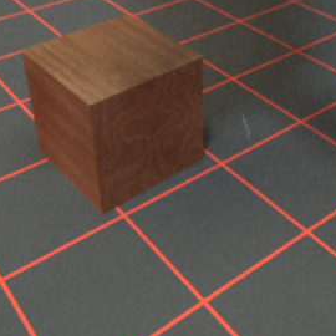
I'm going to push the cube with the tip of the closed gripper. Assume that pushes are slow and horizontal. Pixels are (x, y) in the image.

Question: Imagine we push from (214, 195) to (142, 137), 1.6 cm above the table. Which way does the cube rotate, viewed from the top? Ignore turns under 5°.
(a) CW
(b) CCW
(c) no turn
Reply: c
